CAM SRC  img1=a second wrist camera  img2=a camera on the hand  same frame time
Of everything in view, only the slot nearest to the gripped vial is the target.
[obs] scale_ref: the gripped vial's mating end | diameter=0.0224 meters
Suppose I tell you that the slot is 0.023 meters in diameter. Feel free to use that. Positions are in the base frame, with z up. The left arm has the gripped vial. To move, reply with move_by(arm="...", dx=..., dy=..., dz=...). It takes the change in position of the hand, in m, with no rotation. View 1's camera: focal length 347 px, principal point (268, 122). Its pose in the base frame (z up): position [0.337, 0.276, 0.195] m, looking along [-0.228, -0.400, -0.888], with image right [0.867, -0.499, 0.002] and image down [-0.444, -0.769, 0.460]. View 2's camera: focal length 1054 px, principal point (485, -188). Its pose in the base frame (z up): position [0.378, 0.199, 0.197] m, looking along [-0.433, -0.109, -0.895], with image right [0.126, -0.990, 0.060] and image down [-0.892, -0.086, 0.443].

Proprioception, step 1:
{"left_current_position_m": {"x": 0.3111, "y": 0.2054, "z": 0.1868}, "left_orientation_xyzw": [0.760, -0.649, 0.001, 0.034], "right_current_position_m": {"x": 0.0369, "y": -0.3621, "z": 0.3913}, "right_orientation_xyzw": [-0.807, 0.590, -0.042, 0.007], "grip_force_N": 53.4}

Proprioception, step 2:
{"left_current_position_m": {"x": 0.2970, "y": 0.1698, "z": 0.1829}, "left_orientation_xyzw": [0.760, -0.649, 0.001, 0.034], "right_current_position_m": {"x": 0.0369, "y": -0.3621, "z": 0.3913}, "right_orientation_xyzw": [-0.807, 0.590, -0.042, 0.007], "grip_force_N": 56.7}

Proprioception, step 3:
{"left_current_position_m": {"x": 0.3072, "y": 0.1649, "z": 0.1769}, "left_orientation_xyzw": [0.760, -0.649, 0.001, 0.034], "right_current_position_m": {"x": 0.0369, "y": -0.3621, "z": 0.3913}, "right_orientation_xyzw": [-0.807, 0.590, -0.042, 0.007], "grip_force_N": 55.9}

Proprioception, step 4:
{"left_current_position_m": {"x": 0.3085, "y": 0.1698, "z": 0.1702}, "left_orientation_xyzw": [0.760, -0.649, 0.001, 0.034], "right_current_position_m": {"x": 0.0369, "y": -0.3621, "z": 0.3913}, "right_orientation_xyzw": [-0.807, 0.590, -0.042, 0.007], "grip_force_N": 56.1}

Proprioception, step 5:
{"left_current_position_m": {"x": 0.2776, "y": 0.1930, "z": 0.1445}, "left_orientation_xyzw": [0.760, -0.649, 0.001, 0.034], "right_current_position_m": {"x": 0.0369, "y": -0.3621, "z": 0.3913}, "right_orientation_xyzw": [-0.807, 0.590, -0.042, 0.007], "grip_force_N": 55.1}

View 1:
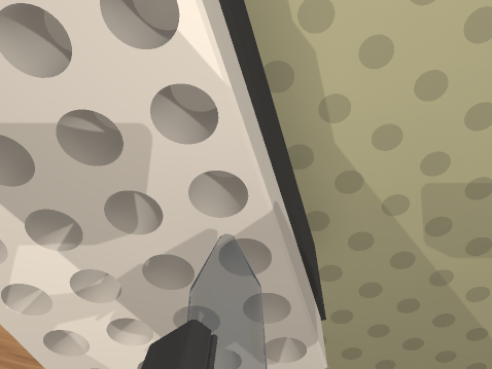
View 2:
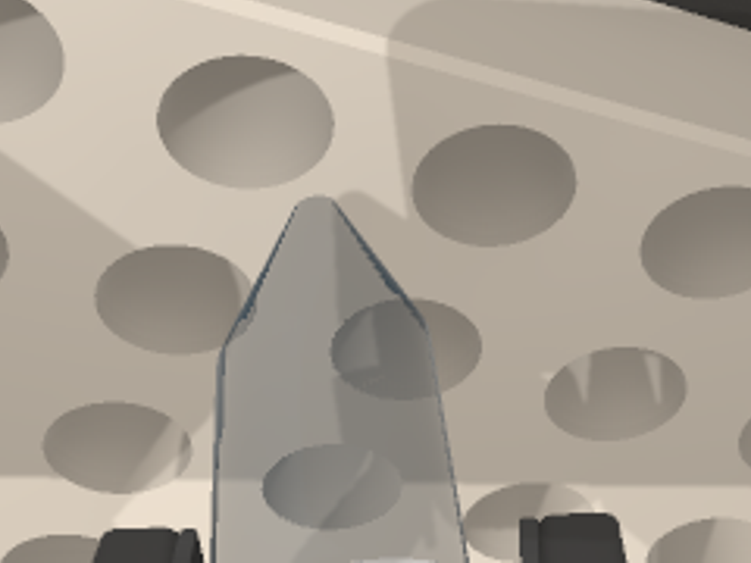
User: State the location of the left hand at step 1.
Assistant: {"x": 0.3111, "y": 0.2054, "z": 0.1868}

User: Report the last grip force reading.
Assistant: 55.1 N

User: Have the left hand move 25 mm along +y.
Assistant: move_by(arm="left", dx=0.0000, dy=0.0250, dz=0.0000)
